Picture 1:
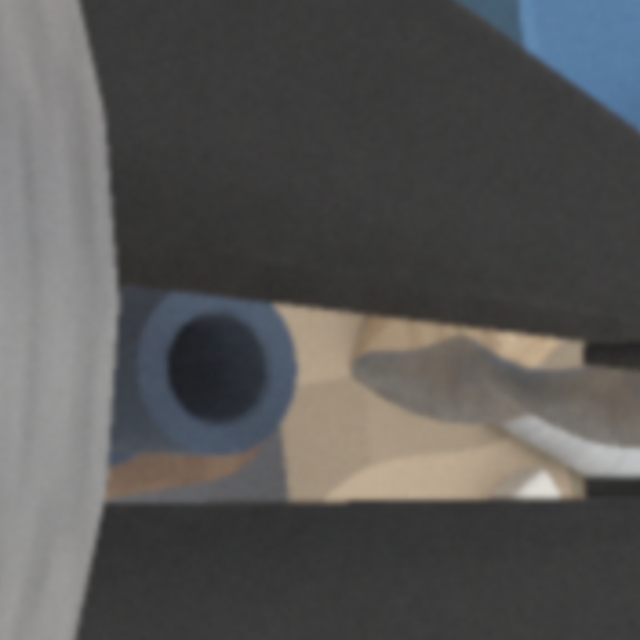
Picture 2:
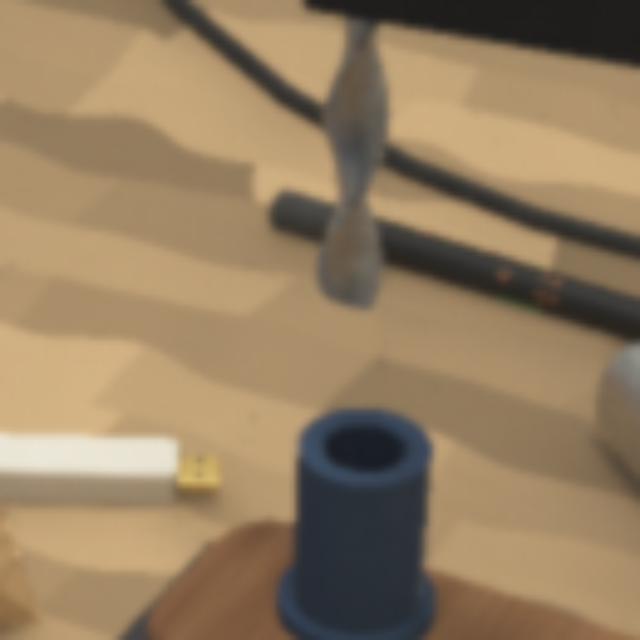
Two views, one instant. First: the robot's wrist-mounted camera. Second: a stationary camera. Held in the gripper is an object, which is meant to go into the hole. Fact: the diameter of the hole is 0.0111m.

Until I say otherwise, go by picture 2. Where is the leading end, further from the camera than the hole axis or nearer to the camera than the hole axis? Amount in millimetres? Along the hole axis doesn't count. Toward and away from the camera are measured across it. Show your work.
Picture 2: leading end at [347, 299], hole at [364, 445]
Picture 1: leading end at [384, 369], hole at [220, 367]
Let g be the gap along the axis, d the offset away from picture 2's camera, and s the offset to the right in picture 2
s ≈ -3.3 mm
In picture 2 it looks 18.7 mm out along the axis: 0.82 g + 0.57 d = 18.7
In picture 1 it looks 0.3 mm across the axis (down is positive): 0.86 d + 0.52 s = 0.3
Solving: g = 21.2 mm, d = 2.3 mm
Answer: further, 2.3 mm

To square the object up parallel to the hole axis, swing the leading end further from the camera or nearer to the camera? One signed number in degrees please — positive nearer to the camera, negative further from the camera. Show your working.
If it were straight, the object would be seen about 58° from end-on
It's seen about 64° from end-on
Its tail end leans 64 - 58 = 6° further from the camera, so its leading end points nearer to the camera
Answer: -6
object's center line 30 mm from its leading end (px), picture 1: [615, 398]
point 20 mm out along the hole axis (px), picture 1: [341, 366]
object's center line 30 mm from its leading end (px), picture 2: [358, 78]
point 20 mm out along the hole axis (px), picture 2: [372, 317]
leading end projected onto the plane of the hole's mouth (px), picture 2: [340, 434]
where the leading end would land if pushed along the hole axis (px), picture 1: [255, 370]

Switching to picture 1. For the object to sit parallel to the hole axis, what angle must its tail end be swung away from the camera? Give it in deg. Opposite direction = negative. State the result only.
-3

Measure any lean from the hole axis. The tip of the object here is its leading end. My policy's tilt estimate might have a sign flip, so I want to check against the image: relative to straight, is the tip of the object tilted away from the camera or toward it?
The tip is tilted toward the camera.
